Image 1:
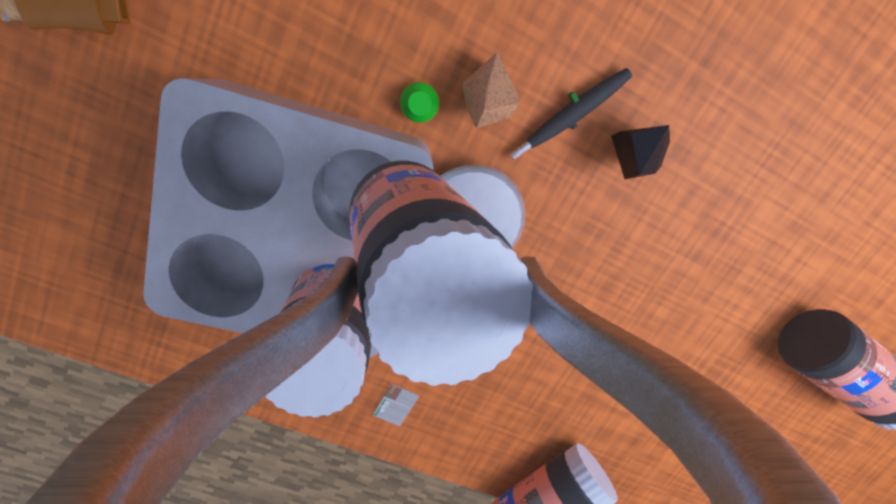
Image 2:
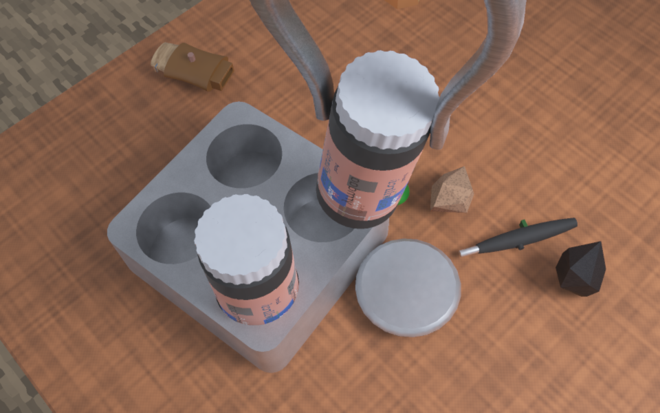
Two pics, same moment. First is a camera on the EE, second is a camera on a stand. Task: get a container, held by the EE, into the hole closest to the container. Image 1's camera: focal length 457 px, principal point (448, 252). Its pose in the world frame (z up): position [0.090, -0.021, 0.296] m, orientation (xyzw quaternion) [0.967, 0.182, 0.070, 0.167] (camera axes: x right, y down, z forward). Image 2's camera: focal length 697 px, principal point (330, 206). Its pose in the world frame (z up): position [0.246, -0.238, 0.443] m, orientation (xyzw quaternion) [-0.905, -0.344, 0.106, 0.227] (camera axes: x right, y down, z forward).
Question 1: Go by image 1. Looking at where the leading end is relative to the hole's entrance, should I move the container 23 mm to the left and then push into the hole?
No. Swing the container's tail end 9.0° to the left, pivoting on its leading end. Then make that move, and push it straight in.
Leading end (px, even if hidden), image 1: (401, 211)
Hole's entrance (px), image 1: (360, 197)
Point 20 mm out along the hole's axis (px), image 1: (356, 206)
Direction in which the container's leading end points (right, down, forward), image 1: [-0.23, -0.35, 0.91]
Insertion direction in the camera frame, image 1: [-0.07, -0.35, 0.93]
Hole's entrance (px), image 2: (323, 206)
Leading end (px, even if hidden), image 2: (357, 191)
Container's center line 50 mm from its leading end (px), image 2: (370, 150)
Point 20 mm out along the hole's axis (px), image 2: (322, 191)
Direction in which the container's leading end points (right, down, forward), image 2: [-0.11, 0.42, 0.90]
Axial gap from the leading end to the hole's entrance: 32 mm
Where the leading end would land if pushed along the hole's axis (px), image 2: (357, 216)
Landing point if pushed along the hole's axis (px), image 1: (403, 196)

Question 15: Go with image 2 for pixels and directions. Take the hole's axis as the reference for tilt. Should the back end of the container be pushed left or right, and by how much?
Left, 8.1°
